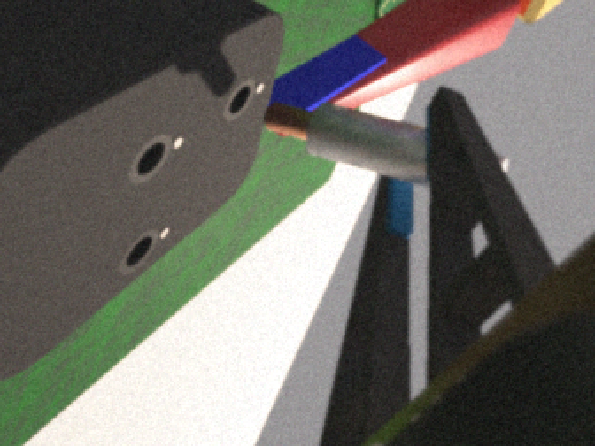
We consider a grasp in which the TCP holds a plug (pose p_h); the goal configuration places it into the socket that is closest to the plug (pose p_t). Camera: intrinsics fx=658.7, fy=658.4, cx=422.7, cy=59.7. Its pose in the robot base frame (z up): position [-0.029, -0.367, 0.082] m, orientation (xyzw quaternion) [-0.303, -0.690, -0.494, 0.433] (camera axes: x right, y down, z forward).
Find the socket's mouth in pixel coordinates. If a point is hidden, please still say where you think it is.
(239, 99)

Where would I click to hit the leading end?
(269, 114)

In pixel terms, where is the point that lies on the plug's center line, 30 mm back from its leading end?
(413, 153)

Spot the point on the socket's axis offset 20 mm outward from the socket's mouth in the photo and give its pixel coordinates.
(325, 149)

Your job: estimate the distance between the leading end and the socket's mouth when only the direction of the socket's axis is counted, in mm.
7 mm

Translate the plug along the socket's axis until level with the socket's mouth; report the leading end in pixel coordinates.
(241, 98)

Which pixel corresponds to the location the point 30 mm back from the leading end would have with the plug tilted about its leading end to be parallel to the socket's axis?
(401, 191)

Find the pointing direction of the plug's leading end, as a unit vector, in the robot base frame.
[0.15, 0.21, -0.97]

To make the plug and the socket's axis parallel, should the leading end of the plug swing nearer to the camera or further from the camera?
nearer

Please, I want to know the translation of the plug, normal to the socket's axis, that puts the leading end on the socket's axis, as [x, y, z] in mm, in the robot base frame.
[0.4, -0.4, -0.1]

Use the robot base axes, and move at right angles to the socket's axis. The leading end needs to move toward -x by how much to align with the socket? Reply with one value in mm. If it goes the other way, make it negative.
0

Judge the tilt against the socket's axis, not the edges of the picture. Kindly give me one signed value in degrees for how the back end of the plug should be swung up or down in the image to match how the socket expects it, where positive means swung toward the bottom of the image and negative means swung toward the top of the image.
+13°

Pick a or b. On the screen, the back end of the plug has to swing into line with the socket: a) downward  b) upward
a

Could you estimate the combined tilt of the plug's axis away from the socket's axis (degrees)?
15°
